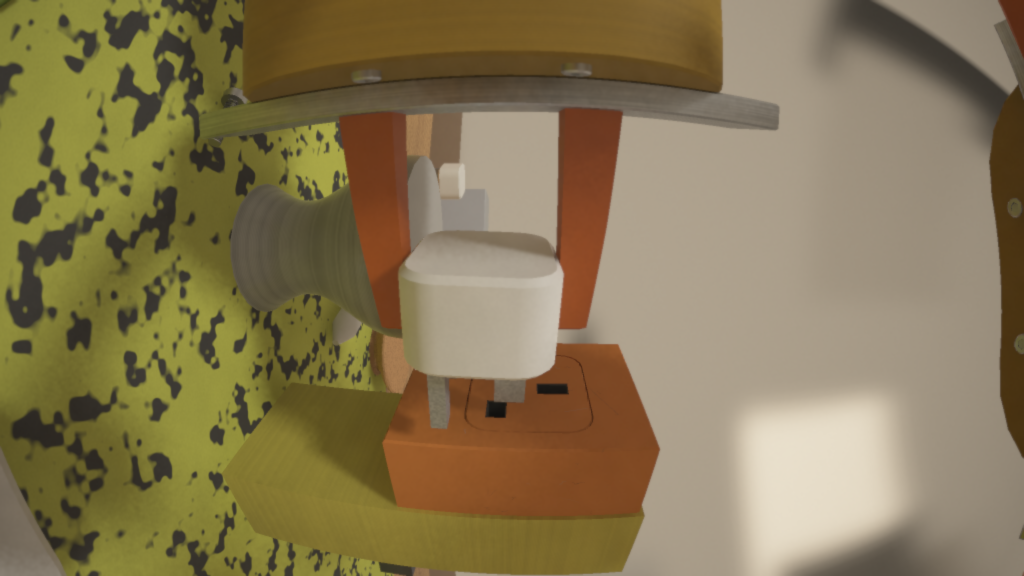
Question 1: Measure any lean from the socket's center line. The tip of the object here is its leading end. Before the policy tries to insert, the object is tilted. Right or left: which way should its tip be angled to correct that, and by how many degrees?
Right, 2 degrees

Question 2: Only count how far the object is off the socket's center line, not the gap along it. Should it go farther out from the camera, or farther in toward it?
Farther out from the camera, 16 mm.

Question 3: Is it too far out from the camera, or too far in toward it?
Too far in toward the camera, 16 mm.

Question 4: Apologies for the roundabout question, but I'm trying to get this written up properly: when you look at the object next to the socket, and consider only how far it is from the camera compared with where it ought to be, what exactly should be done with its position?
Move it farther from the camera

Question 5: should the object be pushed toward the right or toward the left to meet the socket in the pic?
toward the right

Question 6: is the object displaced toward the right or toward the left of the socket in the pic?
toward the left
